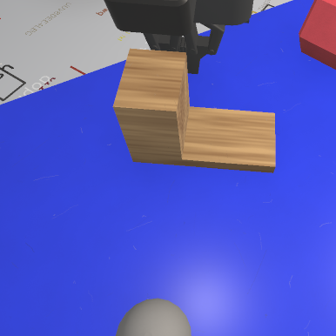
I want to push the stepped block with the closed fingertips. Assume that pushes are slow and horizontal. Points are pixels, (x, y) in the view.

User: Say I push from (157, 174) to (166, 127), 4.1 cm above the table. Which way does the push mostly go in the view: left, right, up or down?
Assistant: up

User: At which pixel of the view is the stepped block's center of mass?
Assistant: (174, 117)

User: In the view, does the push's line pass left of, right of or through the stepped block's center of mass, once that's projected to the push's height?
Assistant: Through it

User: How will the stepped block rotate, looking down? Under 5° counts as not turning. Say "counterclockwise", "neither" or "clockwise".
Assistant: neither
